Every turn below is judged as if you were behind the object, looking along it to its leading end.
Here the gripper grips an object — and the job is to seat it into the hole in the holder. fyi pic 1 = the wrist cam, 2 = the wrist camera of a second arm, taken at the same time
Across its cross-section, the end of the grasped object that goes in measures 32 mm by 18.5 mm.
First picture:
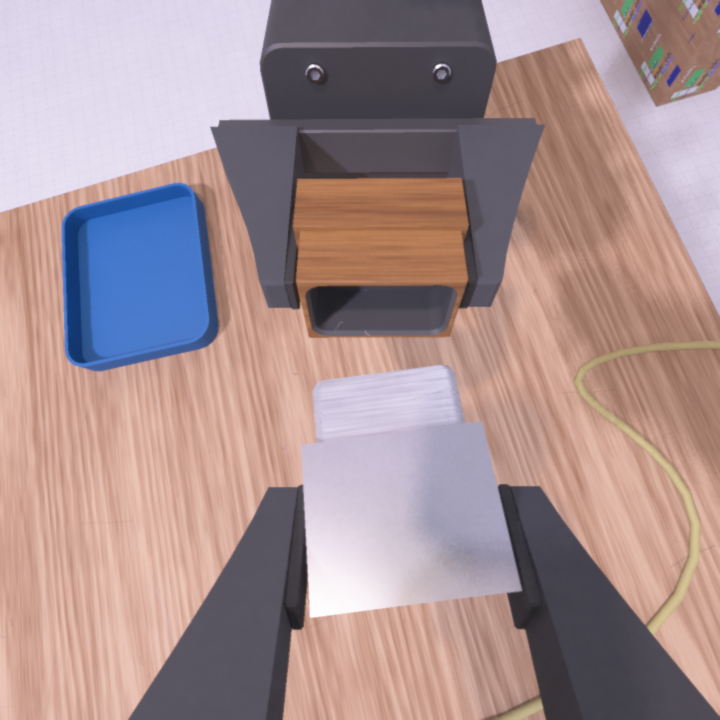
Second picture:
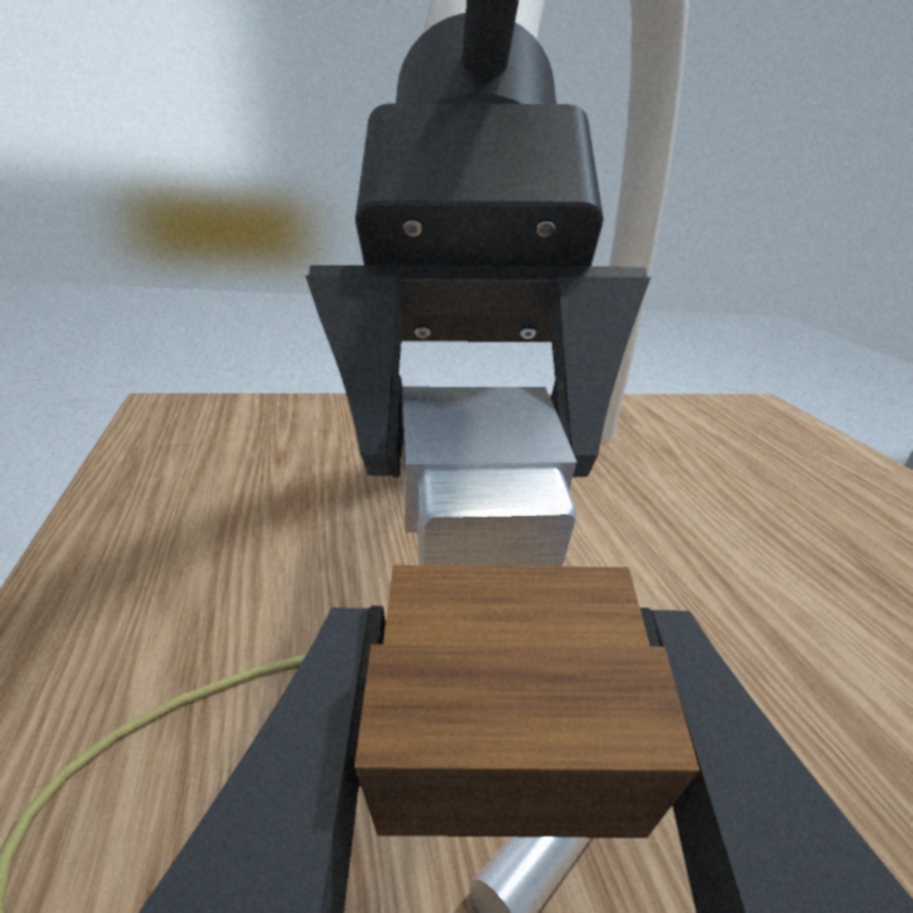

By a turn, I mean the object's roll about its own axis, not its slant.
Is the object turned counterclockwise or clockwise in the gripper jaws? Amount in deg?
counterclockwise, 4°
